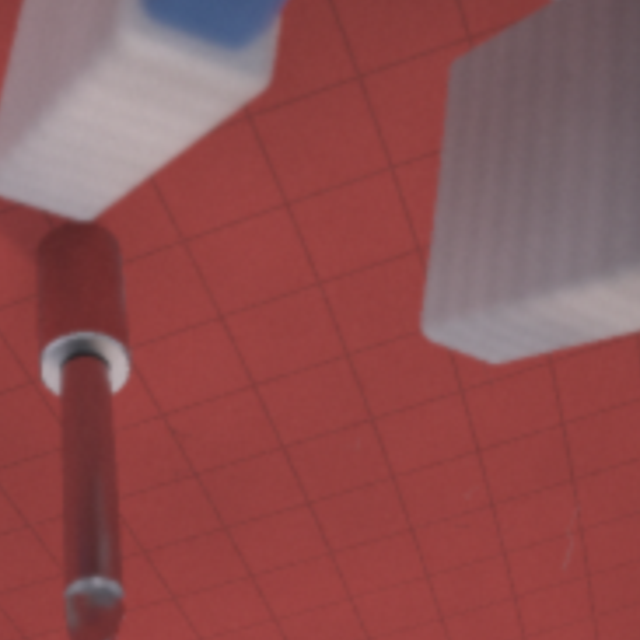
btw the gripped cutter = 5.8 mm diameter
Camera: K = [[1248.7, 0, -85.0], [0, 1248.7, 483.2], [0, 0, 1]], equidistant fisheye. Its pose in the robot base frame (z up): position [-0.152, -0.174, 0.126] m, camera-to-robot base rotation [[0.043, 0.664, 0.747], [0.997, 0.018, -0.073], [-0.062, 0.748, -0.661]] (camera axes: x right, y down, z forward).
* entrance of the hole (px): [85, 370]
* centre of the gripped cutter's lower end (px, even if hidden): [84, 372]
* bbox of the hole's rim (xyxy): [59, 351, 111, 388]
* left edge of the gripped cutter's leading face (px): [64, 373]
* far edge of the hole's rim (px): [86, 388]
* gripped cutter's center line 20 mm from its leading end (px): [90, 506]
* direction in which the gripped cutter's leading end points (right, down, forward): [0.06, -0.75, 0.66]
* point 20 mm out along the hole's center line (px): [91, 502]
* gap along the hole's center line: 1 mm
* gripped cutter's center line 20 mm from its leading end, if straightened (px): [90, 506]
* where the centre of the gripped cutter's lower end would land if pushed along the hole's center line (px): [84, 364]

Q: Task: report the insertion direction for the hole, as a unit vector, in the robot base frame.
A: [0.00, 0.00, -1.00]

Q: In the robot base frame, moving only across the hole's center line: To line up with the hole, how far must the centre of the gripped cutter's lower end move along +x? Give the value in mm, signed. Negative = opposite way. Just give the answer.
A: 1

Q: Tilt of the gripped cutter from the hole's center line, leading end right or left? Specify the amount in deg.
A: 0.0°

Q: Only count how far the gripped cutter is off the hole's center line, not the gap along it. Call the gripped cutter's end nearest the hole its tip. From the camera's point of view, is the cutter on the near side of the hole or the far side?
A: The near side.
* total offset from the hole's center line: 1 mm
